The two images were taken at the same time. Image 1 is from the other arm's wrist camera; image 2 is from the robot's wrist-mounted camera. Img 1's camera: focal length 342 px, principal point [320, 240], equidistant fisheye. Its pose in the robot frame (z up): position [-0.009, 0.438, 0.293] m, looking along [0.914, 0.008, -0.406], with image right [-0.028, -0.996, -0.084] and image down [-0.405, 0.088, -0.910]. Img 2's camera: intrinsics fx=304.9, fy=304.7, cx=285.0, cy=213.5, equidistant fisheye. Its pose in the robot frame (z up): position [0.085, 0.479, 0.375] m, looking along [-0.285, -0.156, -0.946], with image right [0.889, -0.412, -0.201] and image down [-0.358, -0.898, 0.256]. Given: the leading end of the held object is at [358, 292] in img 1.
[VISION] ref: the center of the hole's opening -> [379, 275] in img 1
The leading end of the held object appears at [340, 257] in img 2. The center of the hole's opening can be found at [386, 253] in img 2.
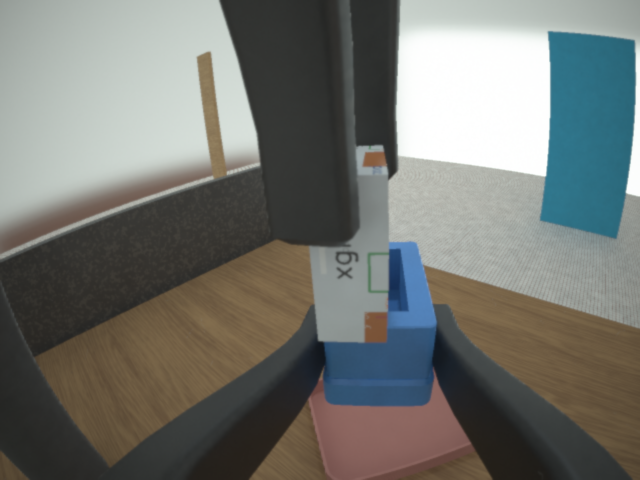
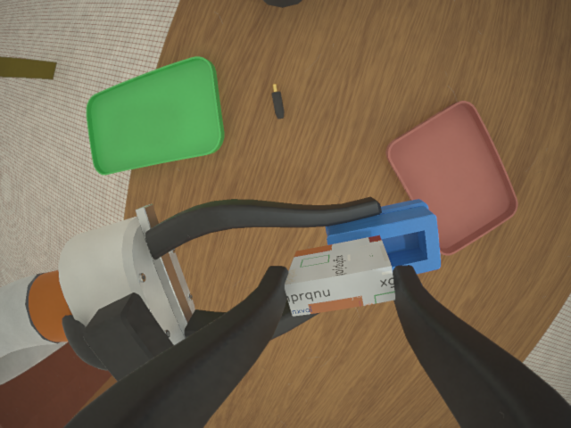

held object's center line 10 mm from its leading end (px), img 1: [356, 256]
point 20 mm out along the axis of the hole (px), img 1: [379, 214]
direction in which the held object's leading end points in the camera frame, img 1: [0.08, 0.92, 0.38]
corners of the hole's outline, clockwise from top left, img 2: [342, 246], [424, 230], [427, 259], [348, 275]
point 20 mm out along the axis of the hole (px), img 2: [393, 271]
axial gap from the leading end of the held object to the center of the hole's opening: 6.8 mm
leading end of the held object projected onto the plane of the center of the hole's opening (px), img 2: [340, 251]
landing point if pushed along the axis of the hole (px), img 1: [358, 314]

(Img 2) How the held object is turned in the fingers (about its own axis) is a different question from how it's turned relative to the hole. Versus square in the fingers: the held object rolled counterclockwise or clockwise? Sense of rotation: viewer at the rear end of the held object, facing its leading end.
counterclockwise
